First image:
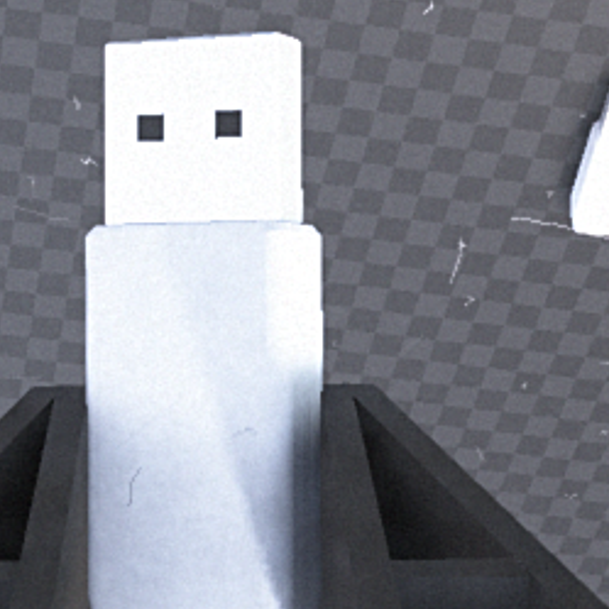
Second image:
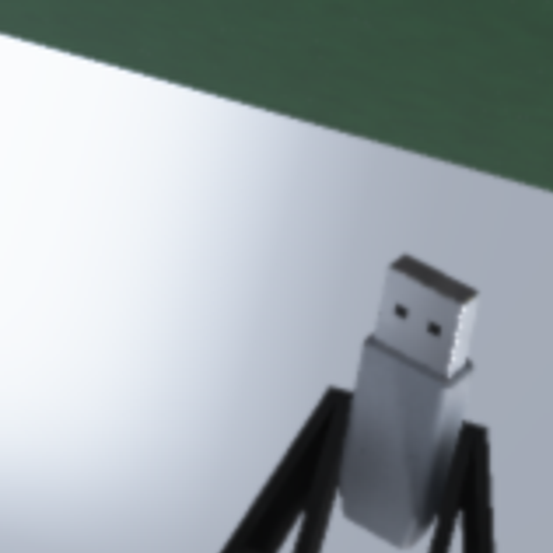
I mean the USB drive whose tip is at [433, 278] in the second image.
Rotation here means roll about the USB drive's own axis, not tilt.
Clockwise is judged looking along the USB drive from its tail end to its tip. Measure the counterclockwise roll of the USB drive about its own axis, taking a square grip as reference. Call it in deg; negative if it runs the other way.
+23
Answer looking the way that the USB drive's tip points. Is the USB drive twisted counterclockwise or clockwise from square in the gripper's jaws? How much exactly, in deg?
Counterclockwise, 23°
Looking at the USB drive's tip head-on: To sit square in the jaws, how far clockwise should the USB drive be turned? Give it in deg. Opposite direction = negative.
-23
